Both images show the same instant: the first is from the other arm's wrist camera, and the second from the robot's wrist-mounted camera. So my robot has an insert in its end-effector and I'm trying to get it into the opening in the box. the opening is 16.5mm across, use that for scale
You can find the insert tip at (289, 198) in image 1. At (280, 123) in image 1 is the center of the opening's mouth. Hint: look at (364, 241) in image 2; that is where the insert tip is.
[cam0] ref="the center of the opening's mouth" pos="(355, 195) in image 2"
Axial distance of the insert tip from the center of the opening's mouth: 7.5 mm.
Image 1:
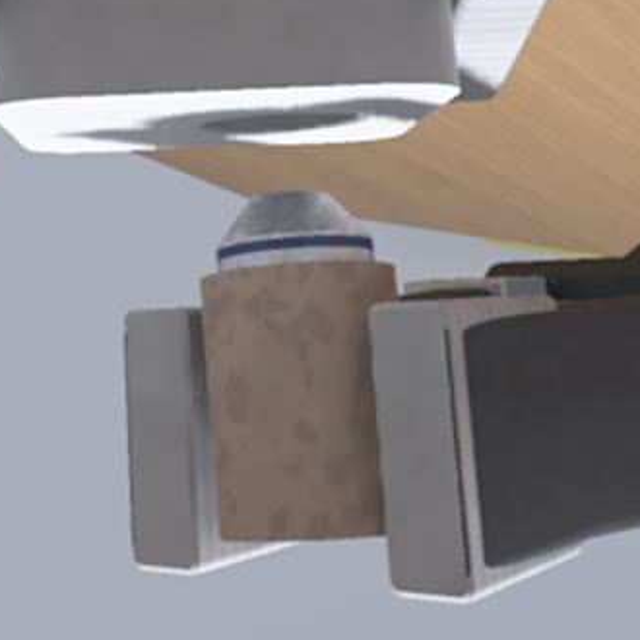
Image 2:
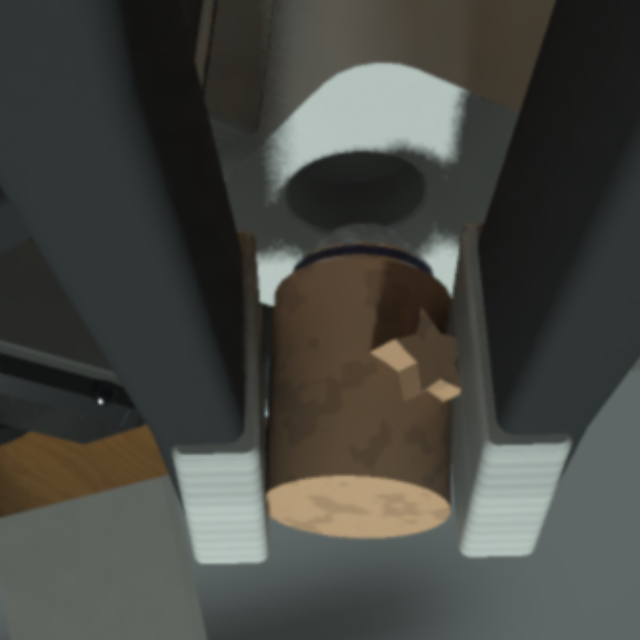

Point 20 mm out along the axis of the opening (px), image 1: (294, 323)
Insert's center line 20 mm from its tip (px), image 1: (309, 400)
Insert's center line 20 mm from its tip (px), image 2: (358, 402)
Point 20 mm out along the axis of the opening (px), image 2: (364, 343)
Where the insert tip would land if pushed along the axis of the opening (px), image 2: (360, 187)
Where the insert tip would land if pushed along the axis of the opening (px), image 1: (284, 125)
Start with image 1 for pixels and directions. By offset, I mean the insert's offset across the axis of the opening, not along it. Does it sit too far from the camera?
Yes.
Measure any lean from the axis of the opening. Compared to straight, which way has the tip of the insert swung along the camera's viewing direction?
Away from the camera
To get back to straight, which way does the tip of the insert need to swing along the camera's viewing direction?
Toward the camera
